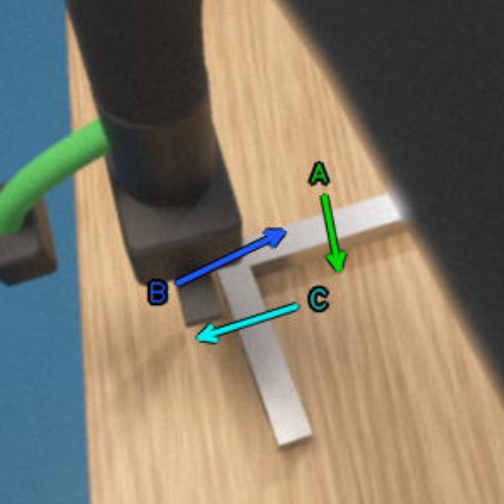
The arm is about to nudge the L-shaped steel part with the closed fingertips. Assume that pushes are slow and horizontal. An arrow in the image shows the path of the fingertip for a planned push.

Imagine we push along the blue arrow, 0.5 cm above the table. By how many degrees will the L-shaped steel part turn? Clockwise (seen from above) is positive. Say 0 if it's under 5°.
24
